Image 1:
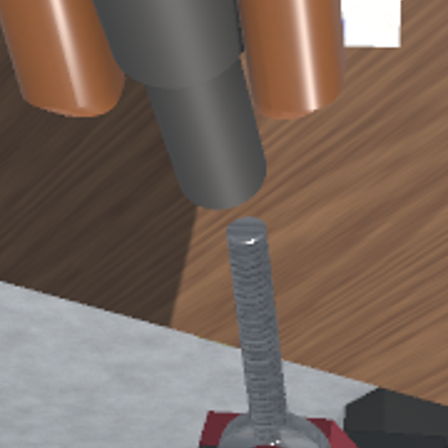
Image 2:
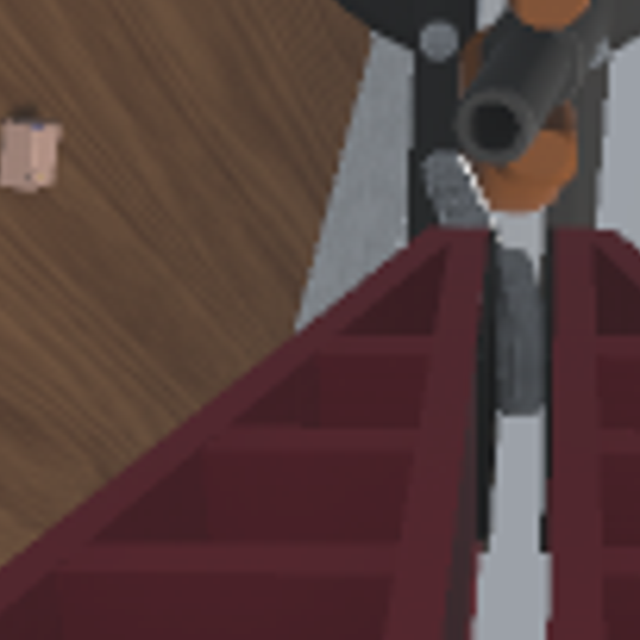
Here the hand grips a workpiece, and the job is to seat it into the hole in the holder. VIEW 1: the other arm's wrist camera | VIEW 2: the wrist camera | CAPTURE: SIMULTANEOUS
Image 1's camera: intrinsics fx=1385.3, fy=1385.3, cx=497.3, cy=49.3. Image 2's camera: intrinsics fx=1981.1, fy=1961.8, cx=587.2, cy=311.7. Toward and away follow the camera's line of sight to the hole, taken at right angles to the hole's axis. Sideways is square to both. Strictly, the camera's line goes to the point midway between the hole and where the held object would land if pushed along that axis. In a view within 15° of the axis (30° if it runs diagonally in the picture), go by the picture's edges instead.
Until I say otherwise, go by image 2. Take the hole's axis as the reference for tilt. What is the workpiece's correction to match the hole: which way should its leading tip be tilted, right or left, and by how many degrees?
Right, 20 degrees
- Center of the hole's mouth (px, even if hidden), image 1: x=223, y=174
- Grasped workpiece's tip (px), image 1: x=245, y=228
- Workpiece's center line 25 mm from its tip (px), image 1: x=269, y=417
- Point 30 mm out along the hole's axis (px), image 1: x=269, y=328
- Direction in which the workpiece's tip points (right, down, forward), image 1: [-0.01, -0.86, -0.51]
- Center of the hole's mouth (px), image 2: x=493, y=127
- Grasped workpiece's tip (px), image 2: x=444, y=170
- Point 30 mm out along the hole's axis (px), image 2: x=418, y=253
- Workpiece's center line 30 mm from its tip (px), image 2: x=511, y=325
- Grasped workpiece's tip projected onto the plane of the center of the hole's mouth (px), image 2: x=473, y=123
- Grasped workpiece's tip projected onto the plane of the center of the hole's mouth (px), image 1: x=225, y=157
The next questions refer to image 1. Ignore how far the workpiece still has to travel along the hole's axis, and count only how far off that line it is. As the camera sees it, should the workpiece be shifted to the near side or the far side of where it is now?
the near side
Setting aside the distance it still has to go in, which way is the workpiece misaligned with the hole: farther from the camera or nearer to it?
Farther
